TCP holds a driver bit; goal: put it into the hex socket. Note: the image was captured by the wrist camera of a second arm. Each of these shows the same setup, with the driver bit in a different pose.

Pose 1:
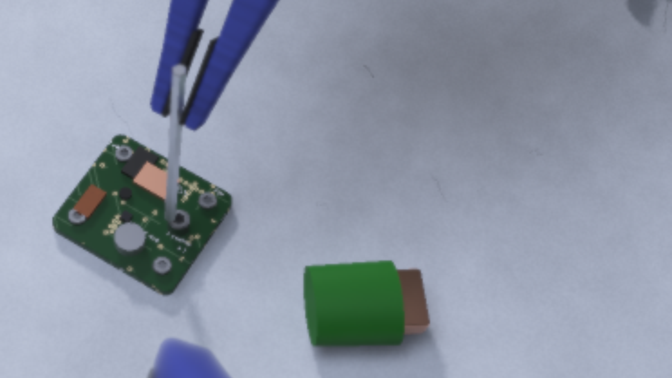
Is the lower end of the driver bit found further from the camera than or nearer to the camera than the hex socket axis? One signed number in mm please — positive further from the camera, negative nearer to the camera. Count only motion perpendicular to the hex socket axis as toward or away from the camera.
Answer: -0.9
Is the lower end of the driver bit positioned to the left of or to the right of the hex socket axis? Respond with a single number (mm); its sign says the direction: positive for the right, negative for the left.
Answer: -2.2
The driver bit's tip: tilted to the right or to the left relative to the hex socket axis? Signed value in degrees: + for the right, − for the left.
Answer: 0.7
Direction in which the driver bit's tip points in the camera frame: [0.00, 0.41, 0.91]

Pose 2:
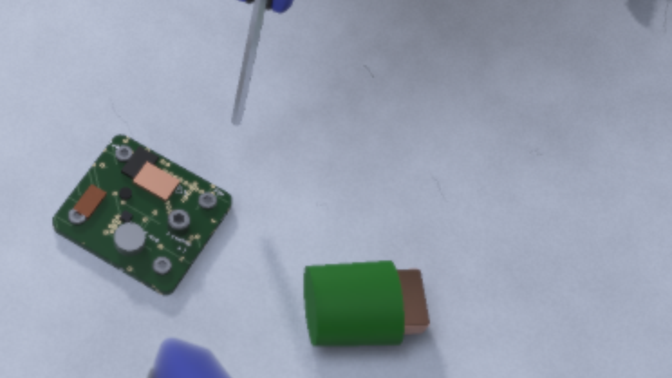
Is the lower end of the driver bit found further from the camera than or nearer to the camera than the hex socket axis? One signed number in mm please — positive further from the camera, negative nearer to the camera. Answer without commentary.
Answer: 26.5
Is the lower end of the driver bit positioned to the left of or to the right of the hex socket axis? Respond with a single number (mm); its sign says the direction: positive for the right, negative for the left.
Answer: 10.8
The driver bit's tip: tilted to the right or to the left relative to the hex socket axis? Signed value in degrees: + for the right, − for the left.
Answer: -0.8
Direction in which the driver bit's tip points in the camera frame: [-0.03, 0.43, 0.90]

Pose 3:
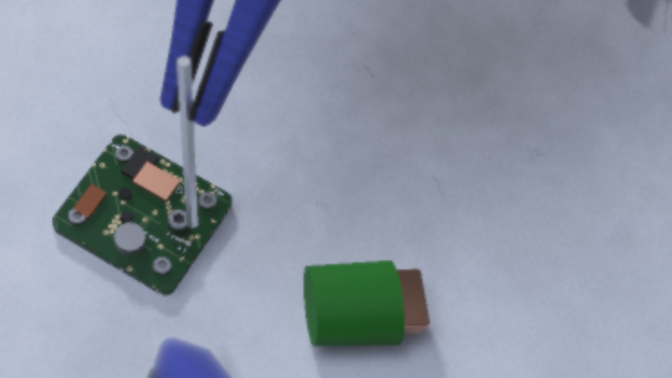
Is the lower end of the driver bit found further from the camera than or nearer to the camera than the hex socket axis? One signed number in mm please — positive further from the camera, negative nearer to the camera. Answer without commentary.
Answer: -4.5
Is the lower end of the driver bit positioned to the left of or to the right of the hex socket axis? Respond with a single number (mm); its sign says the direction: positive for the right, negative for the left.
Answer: 3.5
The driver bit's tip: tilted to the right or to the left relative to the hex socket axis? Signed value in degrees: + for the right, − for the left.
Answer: 5.2
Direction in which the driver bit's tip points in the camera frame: [0.08, 0.45, 0.89]

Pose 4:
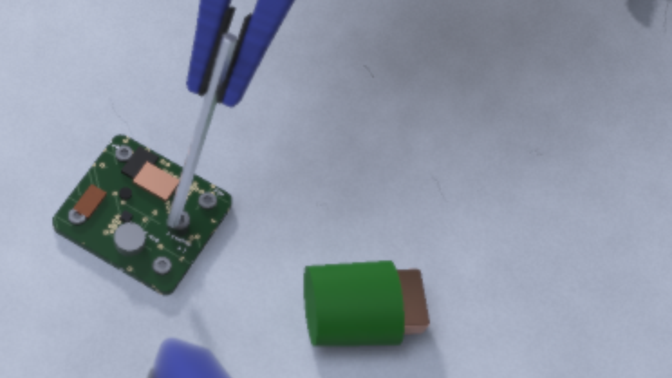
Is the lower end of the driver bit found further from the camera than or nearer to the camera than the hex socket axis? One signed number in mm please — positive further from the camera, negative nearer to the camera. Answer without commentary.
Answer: -2.8
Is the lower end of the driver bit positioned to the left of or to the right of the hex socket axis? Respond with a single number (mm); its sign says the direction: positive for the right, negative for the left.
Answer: -1.5
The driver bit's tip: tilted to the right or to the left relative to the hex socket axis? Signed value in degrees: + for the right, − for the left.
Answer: -7.4
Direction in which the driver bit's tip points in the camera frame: [-0.16, 0.56, 0.81]

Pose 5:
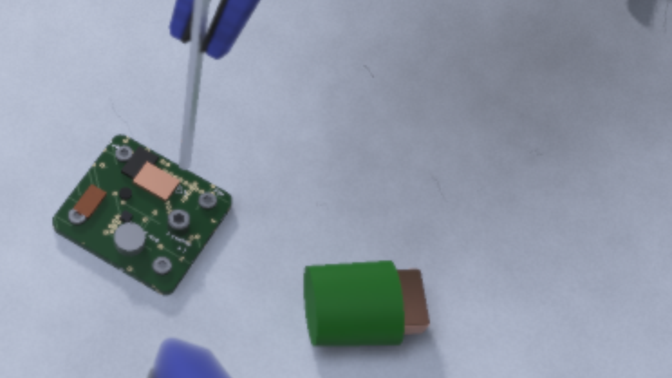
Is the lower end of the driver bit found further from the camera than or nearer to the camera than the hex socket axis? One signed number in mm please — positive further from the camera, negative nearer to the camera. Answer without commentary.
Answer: 0.0
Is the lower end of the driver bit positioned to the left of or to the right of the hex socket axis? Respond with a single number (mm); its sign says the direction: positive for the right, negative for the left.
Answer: 0.0
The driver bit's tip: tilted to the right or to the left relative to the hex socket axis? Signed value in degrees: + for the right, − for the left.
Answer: 0.0
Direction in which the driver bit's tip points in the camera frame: [-0.01, 0.40, 0.92]

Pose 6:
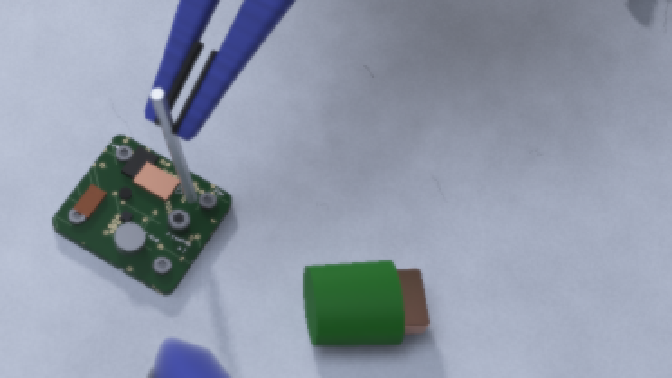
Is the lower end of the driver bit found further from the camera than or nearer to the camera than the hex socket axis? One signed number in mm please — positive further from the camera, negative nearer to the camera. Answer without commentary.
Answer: 5.6
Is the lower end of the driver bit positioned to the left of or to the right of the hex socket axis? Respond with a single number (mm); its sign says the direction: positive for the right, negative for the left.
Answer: 2.6
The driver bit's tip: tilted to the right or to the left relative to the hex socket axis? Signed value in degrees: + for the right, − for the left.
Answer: 8.9
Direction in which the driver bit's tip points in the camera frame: [0.17, 0.25, 0.95]

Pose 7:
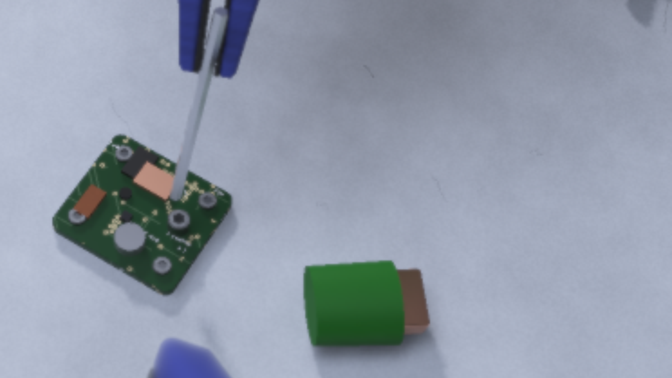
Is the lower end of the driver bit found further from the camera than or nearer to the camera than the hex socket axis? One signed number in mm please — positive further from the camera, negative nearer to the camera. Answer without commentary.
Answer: 2.4
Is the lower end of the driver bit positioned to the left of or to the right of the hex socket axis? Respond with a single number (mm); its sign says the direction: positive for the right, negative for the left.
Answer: -1.4
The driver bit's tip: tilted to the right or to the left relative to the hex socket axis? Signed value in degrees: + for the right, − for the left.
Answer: -5.1
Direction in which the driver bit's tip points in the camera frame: [-0.11, 0.52, 0.85]
